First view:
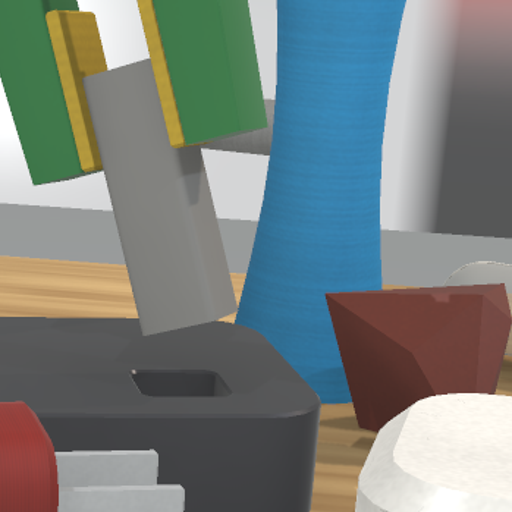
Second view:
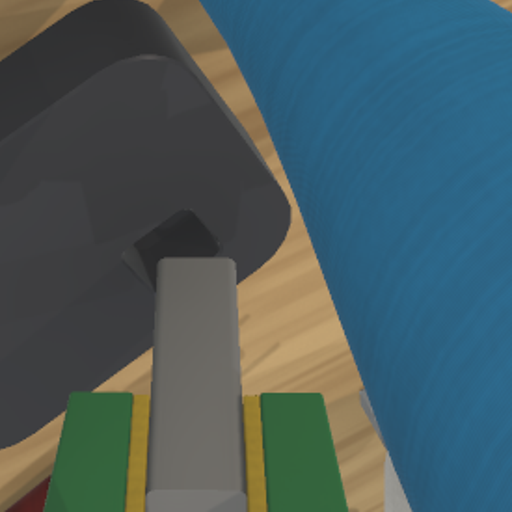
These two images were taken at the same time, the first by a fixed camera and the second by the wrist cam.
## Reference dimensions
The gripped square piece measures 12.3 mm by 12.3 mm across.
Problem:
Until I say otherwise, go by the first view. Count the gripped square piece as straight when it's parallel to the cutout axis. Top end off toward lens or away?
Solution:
away
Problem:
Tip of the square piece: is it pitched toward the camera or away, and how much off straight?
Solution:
Toward, 11°
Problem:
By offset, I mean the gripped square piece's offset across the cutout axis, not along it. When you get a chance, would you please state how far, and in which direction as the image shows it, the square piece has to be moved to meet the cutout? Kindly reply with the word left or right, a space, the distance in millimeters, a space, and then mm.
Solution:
left 1 mm
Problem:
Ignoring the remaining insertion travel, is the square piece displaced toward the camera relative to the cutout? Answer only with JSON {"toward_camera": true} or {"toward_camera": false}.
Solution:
{"toward_camera": false}
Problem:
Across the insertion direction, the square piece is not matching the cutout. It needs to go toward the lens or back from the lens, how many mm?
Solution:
Toward the lens, 1 mm.
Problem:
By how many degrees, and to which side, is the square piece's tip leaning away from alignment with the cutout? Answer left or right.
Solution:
17 degrees, right
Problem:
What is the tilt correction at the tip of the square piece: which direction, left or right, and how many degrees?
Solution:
Left, 17°
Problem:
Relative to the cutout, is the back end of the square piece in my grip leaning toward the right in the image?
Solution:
No
